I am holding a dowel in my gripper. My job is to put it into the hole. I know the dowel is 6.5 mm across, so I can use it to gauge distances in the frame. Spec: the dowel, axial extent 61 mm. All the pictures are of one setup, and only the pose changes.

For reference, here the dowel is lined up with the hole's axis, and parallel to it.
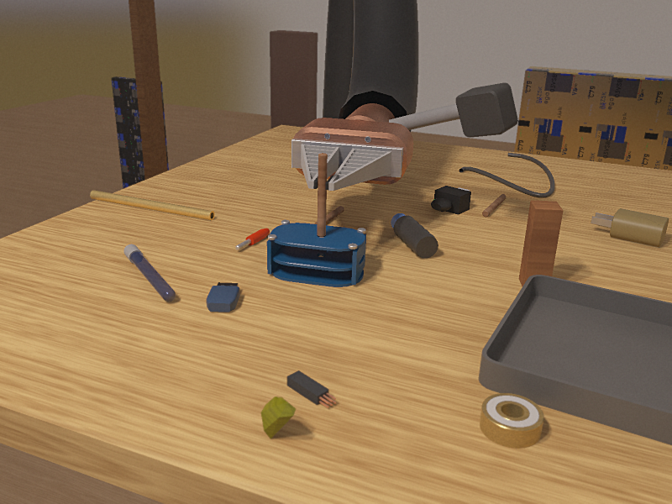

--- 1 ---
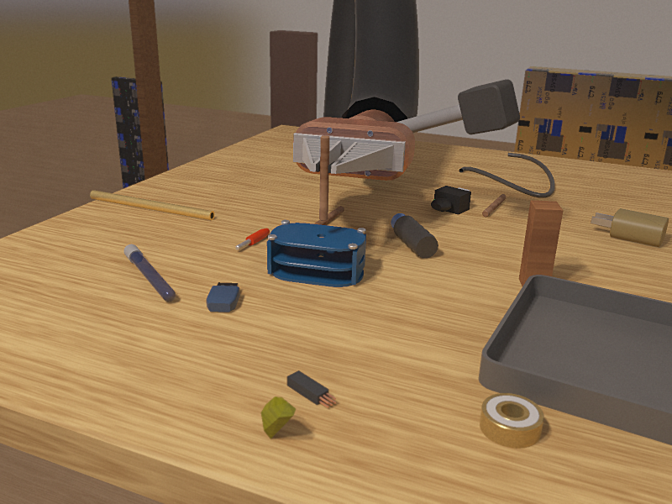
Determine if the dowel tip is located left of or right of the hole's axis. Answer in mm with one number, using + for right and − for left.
1.4
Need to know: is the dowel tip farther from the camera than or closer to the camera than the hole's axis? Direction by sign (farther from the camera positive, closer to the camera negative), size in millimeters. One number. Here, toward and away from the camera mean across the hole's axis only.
0.3

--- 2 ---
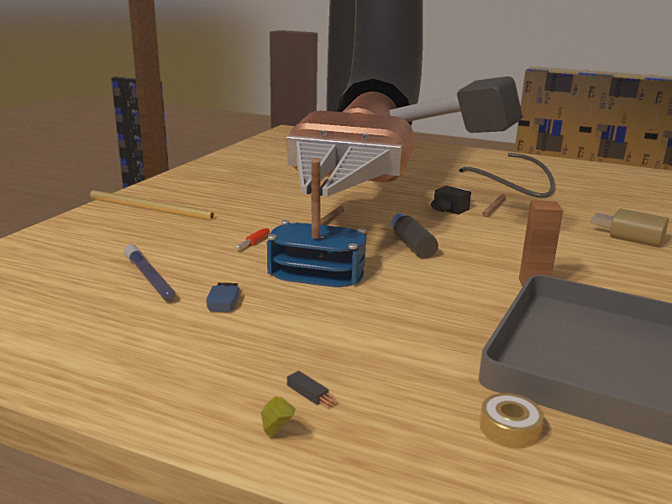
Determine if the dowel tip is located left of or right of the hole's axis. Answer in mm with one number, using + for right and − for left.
-3.9
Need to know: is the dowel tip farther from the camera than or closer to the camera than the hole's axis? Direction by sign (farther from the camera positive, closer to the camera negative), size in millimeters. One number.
-9.3

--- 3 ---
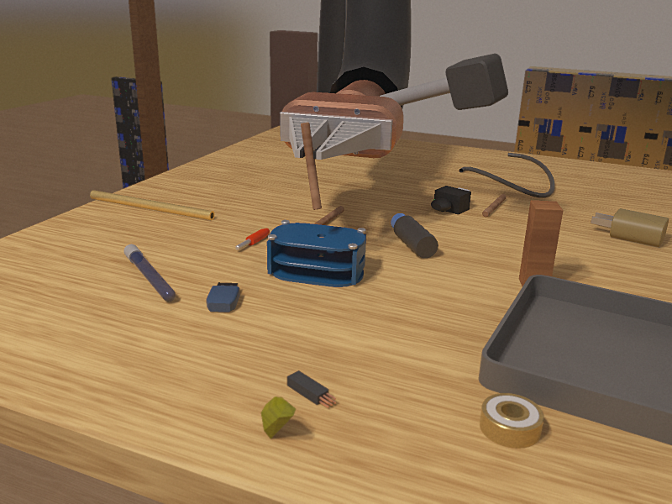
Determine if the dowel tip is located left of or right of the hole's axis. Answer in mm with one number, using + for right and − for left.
-3.2
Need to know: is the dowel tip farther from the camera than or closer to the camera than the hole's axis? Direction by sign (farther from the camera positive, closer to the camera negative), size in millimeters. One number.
-5.7

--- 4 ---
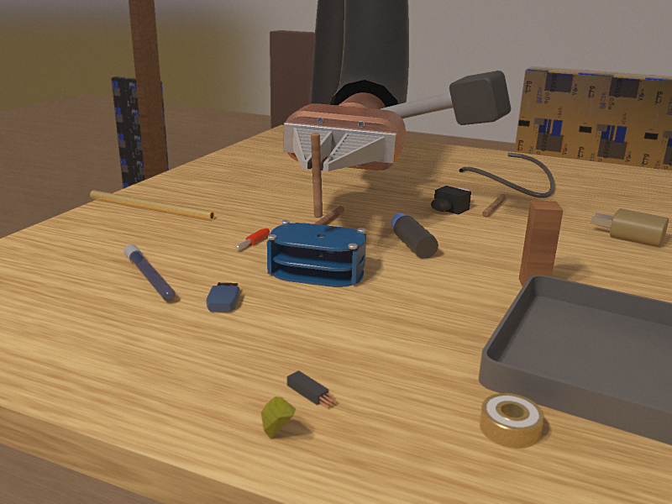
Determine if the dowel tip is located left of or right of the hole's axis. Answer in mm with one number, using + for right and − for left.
-2.4
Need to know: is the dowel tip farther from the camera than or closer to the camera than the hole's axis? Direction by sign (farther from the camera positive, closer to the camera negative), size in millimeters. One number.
2.4

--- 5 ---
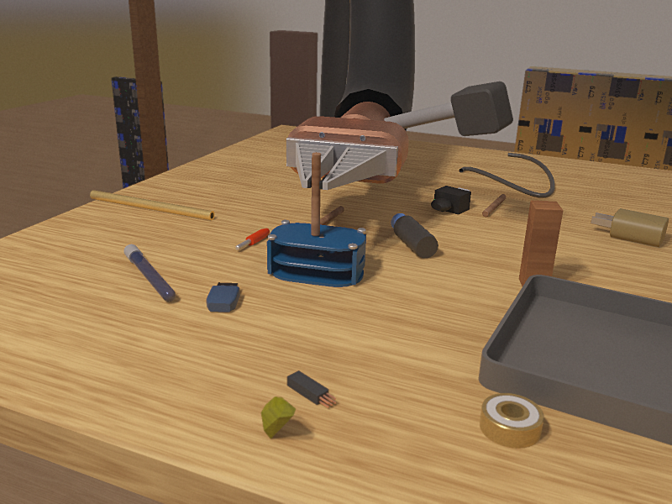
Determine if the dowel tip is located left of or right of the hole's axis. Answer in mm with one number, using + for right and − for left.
-4.4
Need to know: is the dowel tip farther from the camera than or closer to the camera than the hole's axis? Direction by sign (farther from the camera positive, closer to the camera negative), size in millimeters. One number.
-1.0

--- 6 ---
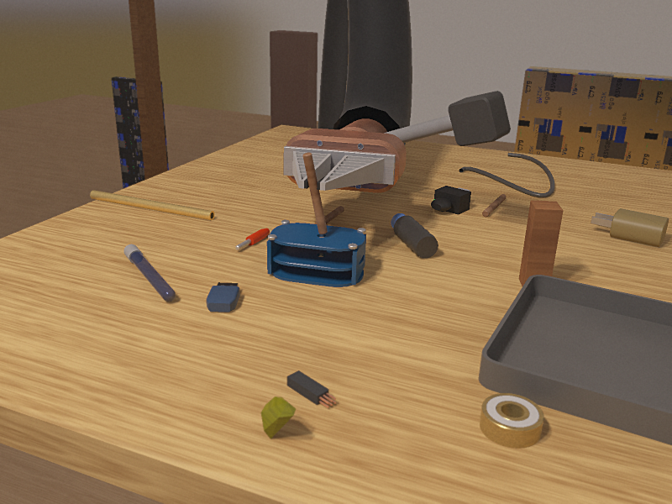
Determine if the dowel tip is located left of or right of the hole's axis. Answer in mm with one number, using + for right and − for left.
1.3
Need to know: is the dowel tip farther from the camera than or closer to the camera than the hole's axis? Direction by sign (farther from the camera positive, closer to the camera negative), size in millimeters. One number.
-2.0

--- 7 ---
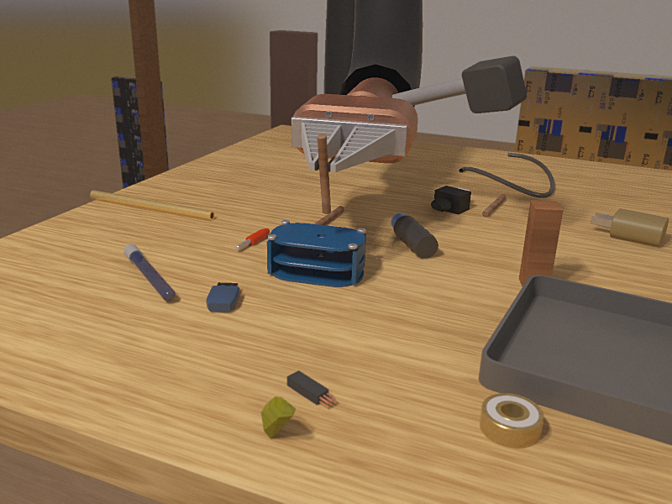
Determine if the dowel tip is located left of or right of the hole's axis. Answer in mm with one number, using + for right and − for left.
3.6
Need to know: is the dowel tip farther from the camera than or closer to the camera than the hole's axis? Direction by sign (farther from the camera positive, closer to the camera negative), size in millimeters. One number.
-1.5
